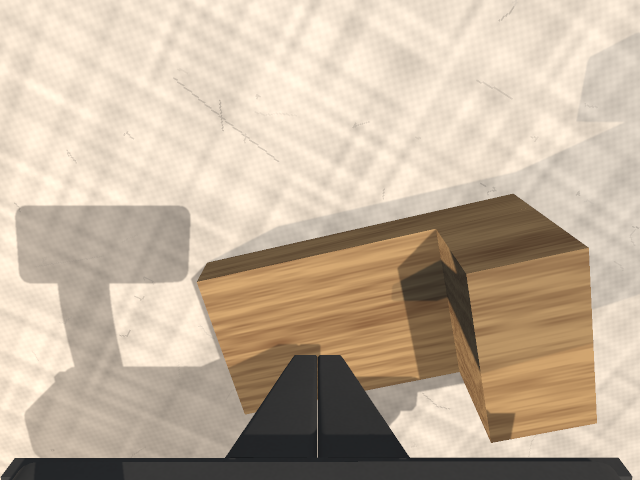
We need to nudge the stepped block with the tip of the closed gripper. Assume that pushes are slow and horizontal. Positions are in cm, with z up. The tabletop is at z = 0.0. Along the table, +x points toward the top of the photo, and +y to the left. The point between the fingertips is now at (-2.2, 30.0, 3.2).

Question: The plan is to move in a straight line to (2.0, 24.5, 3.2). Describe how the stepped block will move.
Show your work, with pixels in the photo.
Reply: The push goes from (317, 361) to (520, 232).
In the photo, it goes mostly right.
The center of mass is at (420, 312). Projected to the push's height, it's at (430, 338).
The push's line passes above the center of mass.
Pushing right, above the center of mass, turns it clockwise.
Answer: It slides, and turns clockwise by about 15° (seen from above).
